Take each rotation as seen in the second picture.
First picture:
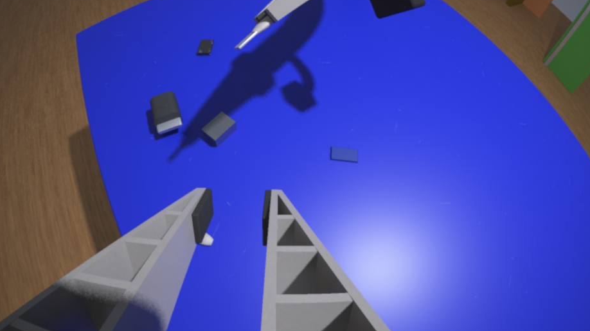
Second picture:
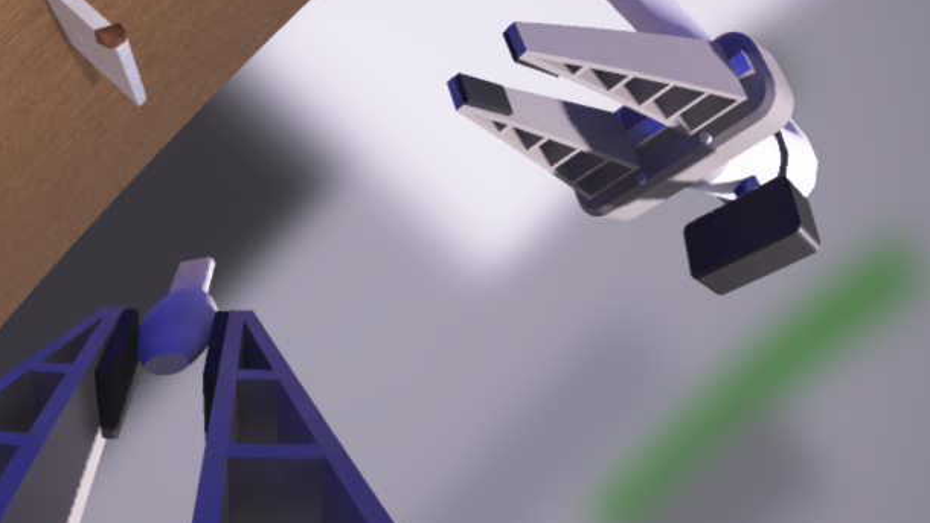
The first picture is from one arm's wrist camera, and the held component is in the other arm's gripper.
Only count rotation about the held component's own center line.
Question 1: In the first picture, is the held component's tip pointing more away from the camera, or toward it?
toward
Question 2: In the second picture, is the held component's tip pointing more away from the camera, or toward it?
away
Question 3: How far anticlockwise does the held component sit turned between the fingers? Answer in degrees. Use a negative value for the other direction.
+12
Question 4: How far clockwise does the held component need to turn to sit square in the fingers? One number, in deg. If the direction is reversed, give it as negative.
+12
